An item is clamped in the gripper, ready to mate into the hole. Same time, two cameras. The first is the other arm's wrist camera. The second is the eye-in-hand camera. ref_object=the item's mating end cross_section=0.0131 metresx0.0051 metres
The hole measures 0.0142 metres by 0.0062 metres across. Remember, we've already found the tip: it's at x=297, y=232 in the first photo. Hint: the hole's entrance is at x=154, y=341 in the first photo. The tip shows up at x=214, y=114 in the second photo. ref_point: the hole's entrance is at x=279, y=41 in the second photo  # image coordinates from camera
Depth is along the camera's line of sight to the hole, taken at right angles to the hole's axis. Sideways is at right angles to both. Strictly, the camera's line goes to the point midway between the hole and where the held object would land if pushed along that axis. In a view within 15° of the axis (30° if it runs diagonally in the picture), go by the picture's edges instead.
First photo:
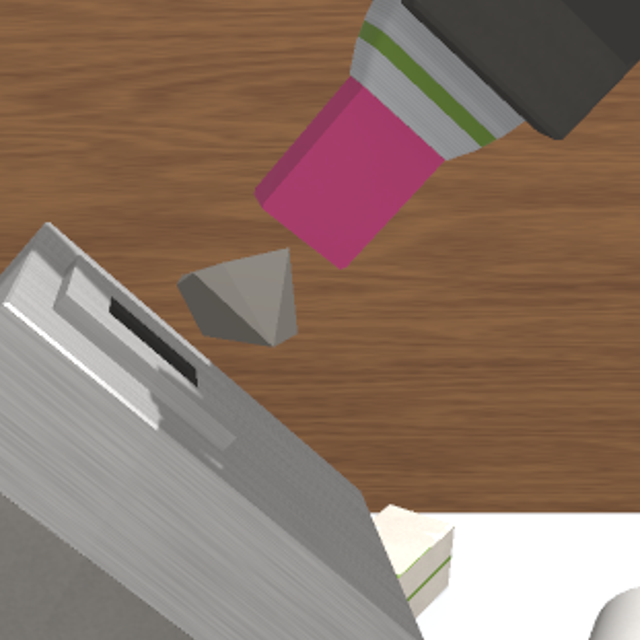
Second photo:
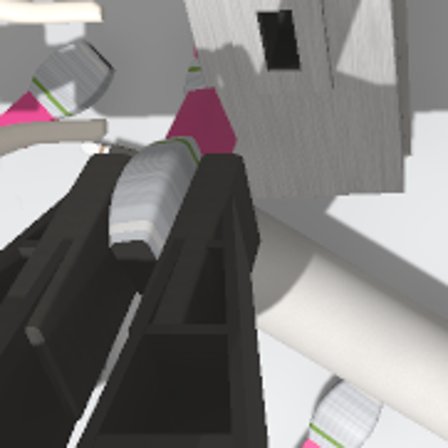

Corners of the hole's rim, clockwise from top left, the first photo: x=114, y=300, x=192, y=367, x=194, y=383, x=112, y=314
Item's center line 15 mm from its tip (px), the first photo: x=388, y=128
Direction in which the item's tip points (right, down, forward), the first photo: [-0.62, 0.70, 0.35]
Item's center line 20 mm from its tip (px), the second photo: x=185, y=179
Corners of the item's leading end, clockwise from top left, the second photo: x=190, y=90, x=214, y=86, x=236, y=137, x=213, y=141
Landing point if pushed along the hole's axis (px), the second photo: x=233, y=47
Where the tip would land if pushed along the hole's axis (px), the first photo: x=160, y=373
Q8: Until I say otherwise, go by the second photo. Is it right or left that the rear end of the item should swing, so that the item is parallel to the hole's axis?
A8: Right
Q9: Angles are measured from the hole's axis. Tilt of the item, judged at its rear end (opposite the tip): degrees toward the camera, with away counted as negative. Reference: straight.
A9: 2°
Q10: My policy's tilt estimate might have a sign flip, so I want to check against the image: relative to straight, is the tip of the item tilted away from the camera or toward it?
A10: The tip is tilted away from the camera.
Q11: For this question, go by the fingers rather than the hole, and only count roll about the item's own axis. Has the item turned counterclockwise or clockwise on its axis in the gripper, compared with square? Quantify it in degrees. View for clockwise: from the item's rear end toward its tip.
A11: 10° counterclockwise
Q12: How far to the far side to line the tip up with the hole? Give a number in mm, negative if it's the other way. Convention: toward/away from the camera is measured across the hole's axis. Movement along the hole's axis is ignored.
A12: -4.6
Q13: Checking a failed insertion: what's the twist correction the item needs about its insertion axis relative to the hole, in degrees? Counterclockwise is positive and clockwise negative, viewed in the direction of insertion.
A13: -10°
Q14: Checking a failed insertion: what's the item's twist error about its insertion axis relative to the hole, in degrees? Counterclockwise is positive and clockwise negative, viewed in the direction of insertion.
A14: 10°
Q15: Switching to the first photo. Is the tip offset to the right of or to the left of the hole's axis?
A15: Right
